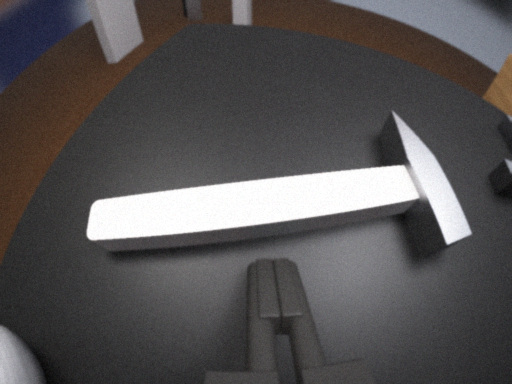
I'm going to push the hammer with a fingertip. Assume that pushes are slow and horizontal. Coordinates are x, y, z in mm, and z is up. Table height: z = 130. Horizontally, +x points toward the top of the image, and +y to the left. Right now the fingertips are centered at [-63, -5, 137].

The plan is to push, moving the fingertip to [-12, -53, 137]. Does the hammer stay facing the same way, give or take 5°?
No

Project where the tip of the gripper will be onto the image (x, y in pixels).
[345, 184]
